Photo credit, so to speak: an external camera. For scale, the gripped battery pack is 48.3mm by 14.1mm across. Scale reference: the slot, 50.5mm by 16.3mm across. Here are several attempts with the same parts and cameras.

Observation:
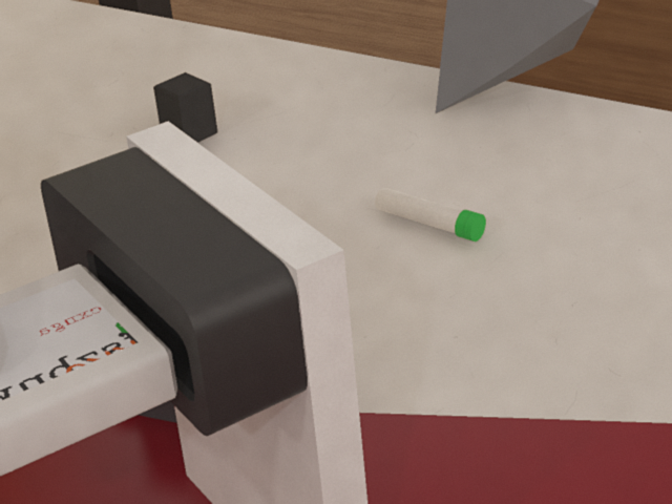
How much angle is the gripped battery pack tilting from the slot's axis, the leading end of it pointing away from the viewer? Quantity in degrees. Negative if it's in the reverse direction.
0

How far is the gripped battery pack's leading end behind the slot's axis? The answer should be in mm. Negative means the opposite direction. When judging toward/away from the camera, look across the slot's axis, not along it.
0

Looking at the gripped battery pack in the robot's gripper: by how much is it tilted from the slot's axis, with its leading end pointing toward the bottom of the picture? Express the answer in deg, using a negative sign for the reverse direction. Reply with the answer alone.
0
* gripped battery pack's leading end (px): (129, 326)
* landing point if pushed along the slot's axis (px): (138, 322)
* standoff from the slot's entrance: 2 mm

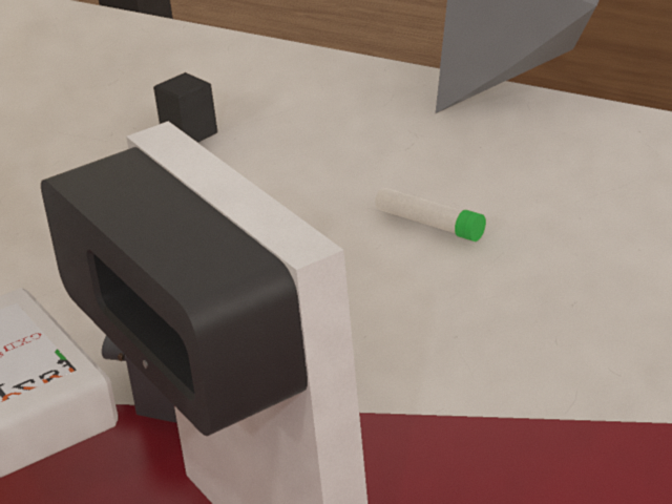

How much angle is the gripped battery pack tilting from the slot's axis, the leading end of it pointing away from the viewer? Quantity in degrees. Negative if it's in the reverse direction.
0

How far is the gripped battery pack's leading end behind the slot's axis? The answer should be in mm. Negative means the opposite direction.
0

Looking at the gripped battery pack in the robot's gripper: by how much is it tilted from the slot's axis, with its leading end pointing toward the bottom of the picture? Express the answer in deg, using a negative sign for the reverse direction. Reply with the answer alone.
0
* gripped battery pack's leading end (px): (71, 352)
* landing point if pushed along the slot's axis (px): (138, 323)
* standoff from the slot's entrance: 18 mm

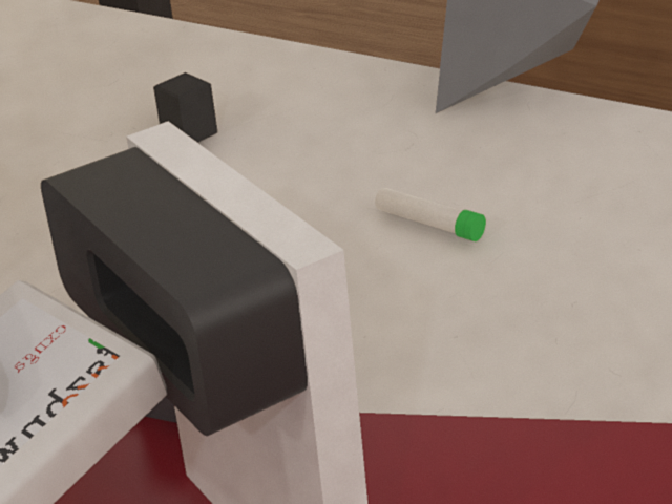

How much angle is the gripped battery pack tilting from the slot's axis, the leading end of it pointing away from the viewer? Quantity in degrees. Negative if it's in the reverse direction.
5

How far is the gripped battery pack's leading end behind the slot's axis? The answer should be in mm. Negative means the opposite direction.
3

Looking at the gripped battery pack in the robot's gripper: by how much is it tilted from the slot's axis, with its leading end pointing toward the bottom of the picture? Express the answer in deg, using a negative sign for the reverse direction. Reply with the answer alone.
-18
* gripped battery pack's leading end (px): (93, 332)
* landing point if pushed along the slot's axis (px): (131, 317)
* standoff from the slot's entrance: 10 mm

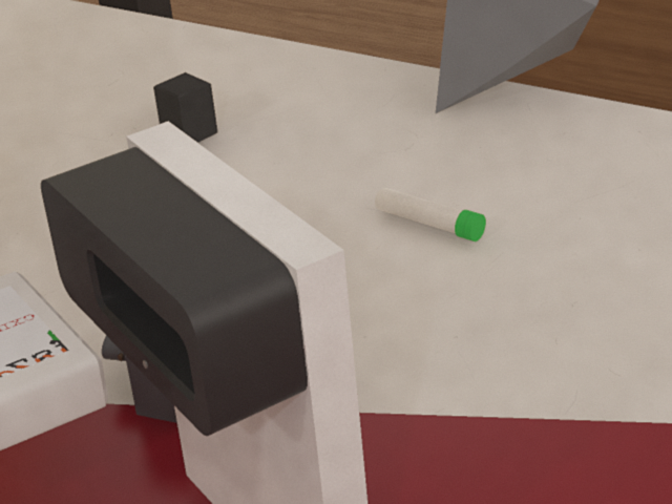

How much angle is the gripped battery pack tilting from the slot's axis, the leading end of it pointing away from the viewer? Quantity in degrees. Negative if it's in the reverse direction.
1

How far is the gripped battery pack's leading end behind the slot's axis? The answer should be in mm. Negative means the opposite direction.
6

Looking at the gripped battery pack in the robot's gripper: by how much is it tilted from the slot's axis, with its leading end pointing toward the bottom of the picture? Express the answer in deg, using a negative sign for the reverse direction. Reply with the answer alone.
1
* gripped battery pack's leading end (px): (63, 334)
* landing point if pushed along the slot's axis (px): (124, 308)
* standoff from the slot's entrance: 16 mm

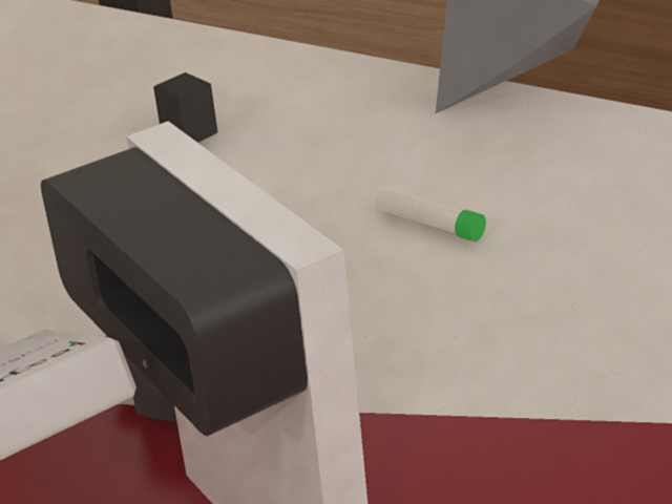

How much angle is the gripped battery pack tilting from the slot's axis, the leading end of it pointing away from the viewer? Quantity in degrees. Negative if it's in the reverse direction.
2

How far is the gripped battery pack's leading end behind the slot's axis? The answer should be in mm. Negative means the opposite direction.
-1

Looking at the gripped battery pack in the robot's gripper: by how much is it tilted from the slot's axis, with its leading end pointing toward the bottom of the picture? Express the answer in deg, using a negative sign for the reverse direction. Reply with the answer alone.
-2
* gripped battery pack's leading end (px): (91, 358)
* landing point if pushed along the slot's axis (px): (145, 336)
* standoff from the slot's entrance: 14 mm

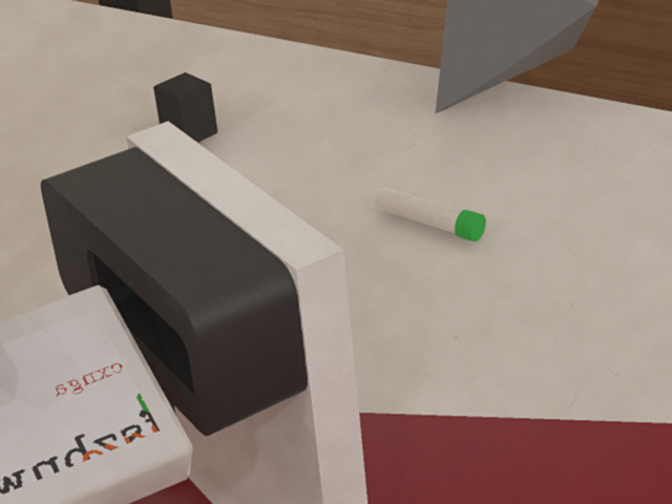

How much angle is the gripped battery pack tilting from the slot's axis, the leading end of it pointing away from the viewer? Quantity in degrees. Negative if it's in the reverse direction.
-3

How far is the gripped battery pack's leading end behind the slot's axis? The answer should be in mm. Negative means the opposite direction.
-17

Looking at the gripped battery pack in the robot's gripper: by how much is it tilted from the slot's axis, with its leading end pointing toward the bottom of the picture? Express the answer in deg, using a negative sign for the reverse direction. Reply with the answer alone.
2
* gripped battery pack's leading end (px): (147, 378)
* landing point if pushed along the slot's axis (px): (180, 363)
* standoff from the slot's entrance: 8 mm

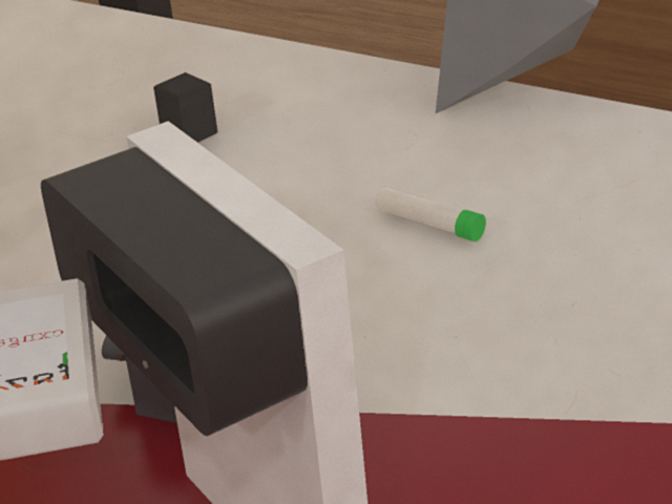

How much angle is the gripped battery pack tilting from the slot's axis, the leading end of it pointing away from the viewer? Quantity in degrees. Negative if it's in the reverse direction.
-18

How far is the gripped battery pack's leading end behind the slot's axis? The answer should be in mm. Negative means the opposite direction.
-5

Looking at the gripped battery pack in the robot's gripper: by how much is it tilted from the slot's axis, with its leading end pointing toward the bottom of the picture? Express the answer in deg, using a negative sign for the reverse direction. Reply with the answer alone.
13
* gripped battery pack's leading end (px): (93, 355)
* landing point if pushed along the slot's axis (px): (148, 332)
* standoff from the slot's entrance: 14 mm

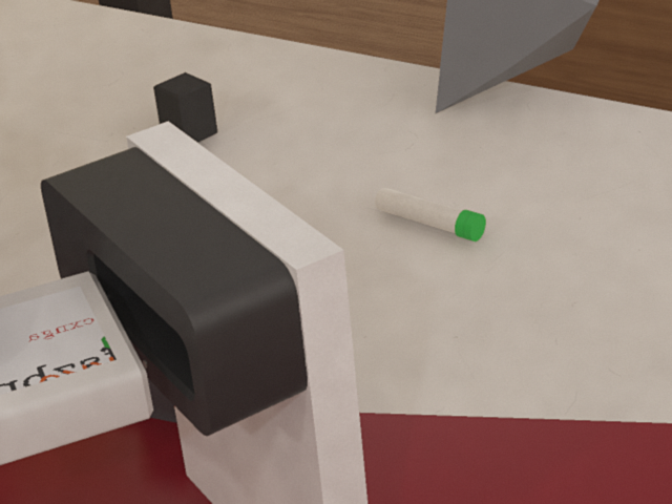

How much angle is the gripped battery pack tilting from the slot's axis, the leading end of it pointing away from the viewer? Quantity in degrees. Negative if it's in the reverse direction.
-9

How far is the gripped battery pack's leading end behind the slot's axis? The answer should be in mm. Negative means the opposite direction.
2

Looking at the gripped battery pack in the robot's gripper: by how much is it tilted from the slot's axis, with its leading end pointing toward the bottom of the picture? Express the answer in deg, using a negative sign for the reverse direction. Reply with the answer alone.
6
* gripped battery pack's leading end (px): (122, 340)
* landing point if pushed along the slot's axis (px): (139, 332)
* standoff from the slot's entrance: 4 mm
